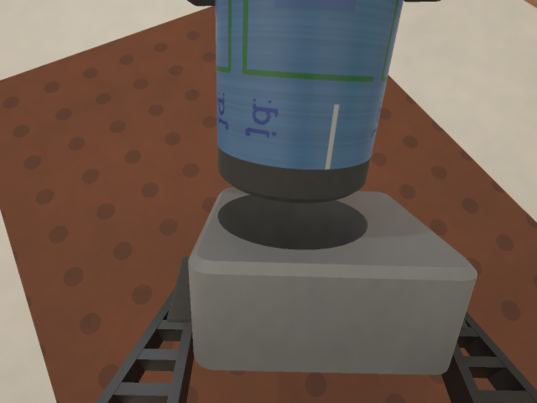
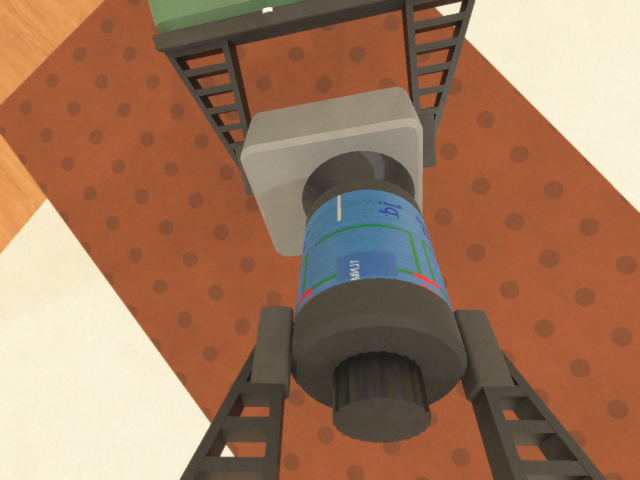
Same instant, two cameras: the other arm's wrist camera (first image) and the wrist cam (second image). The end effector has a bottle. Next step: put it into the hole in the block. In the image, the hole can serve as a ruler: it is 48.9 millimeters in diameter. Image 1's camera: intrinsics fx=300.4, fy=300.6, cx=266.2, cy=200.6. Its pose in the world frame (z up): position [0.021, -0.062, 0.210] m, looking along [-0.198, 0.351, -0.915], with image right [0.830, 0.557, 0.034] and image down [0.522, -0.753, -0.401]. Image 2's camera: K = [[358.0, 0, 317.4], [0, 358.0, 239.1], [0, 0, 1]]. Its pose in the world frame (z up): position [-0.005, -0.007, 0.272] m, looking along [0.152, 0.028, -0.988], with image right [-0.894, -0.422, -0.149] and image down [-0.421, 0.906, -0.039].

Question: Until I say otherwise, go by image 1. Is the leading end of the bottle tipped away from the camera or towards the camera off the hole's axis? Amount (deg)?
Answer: 5 deg away
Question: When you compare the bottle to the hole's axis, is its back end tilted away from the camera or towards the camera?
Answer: towards
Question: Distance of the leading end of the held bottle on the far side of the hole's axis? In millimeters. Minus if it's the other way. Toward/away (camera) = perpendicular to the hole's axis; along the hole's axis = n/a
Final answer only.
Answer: 4.1
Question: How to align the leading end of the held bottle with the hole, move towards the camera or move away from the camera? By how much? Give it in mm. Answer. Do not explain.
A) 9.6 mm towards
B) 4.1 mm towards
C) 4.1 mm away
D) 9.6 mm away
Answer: B
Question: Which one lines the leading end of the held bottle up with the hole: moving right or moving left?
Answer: right
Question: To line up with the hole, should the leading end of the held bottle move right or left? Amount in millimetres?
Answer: 1.2 mm right
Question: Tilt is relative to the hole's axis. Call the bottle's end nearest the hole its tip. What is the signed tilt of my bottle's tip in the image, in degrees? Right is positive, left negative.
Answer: -2°
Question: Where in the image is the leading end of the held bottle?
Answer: (290, 174)
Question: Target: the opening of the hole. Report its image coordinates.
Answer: (291, 214)
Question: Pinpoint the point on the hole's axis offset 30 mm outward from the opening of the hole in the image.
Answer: (297, 122)
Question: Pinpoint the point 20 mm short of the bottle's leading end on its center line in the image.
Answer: (296, 113)
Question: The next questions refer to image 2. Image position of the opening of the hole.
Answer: (357, 200)
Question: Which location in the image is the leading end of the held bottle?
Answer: (363, 226)
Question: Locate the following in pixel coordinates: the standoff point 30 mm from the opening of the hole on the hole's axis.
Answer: (363, 249)
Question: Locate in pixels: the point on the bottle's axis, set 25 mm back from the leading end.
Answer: (366, 267)
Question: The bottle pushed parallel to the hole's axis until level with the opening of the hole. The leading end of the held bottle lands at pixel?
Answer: (360, 207)
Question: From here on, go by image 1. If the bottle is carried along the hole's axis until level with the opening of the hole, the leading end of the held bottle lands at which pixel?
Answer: (288, 209)
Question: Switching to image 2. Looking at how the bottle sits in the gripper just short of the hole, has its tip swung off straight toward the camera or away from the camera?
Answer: Its tip has swung 6° away from the camera.
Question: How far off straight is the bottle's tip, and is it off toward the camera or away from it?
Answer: 6°, away from the camera
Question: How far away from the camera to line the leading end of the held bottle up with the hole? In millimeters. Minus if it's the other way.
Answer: -4.2
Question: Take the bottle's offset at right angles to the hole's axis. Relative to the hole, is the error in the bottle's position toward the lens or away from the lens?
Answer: Away from the lens
